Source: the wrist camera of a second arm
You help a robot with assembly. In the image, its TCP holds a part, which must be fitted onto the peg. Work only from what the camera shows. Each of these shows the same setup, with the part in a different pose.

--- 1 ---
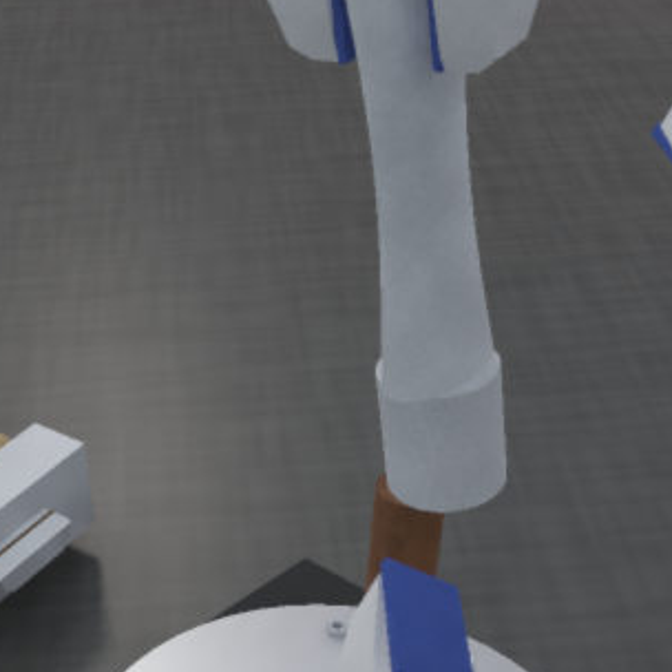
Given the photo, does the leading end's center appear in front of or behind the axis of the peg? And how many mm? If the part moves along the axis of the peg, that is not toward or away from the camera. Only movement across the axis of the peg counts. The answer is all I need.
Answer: 7.8 mm in front
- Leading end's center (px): [446, 478]

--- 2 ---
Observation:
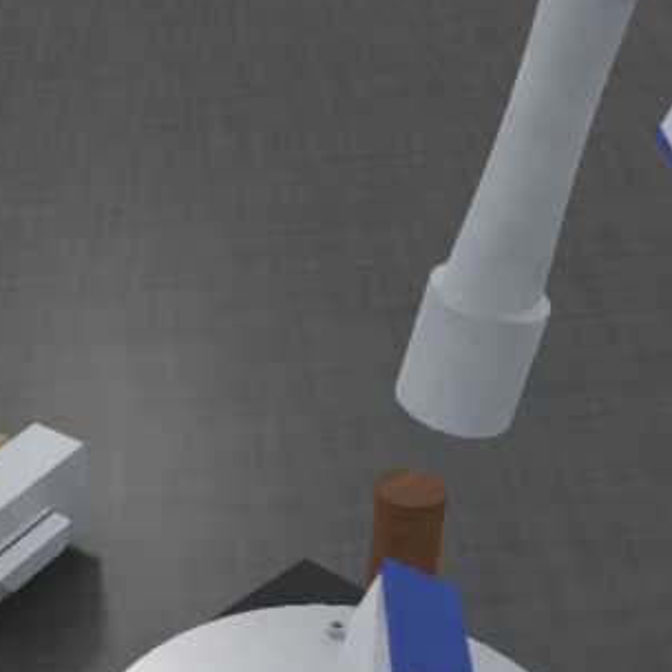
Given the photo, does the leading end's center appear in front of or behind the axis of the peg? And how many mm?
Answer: 3.3 mm in front
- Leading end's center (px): [452, 406]

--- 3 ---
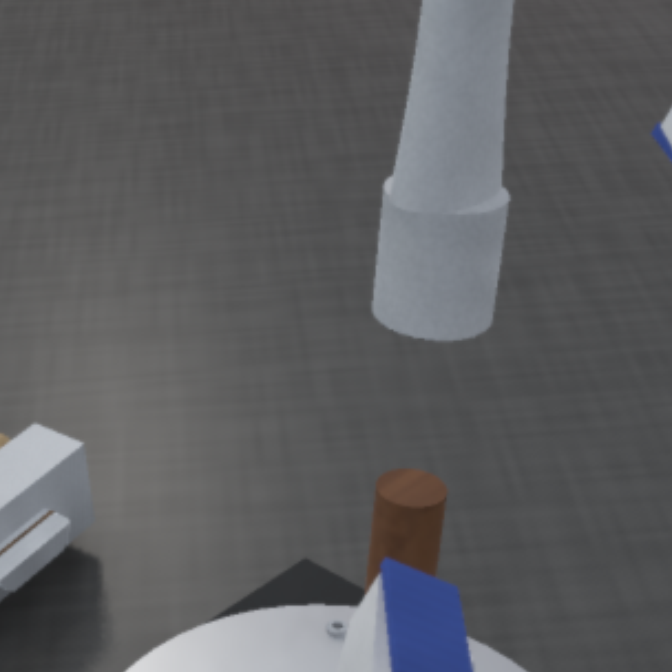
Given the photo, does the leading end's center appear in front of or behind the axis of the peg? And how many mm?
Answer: 0.0 mm
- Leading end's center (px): [431, 315]

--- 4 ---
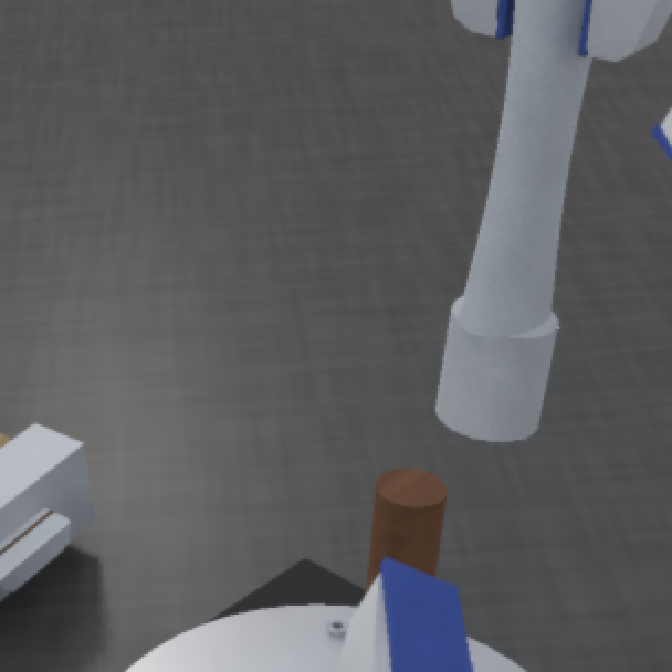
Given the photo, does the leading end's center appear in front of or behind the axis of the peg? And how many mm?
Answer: 21.8 mm behind
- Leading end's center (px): [486, 417]

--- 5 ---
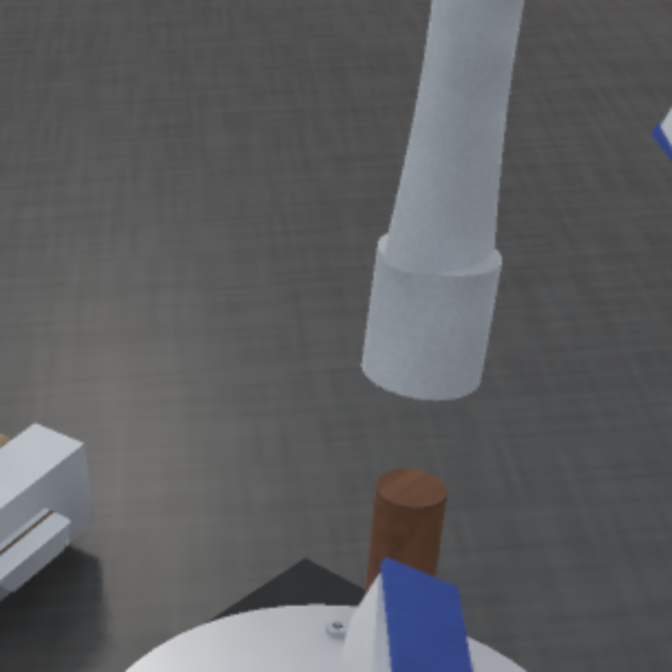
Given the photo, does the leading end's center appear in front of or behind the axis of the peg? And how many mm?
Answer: 3.1 mm in front
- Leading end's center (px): [420, 373]

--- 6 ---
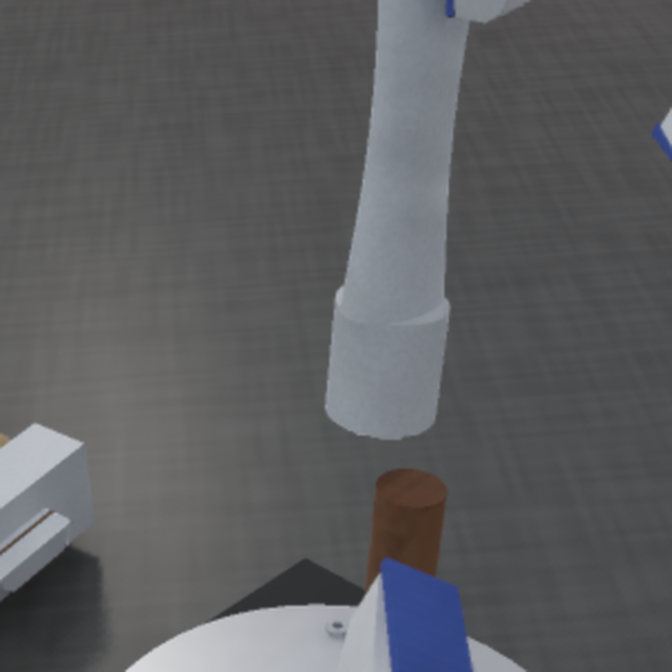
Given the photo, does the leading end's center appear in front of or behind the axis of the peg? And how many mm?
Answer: 7.0 mm behind
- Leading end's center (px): [380, 412]

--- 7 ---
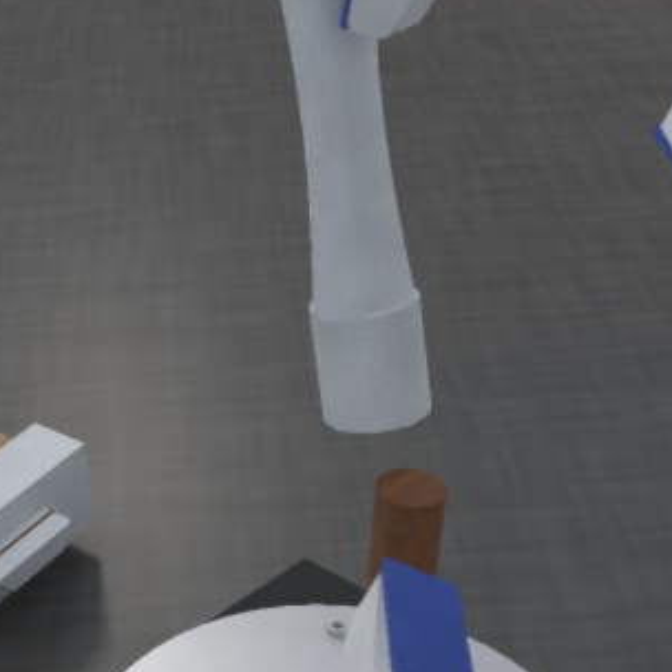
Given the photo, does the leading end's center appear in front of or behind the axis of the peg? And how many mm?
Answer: 11.2 mm behind
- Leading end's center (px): [377, 413]

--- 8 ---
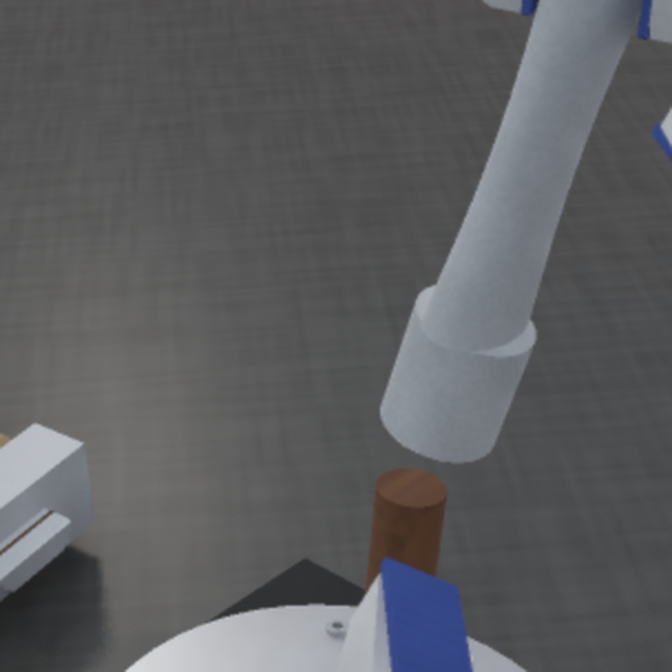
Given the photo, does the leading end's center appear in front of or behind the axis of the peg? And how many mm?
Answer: 4.8 mm in front
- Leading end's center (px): [437, 425]
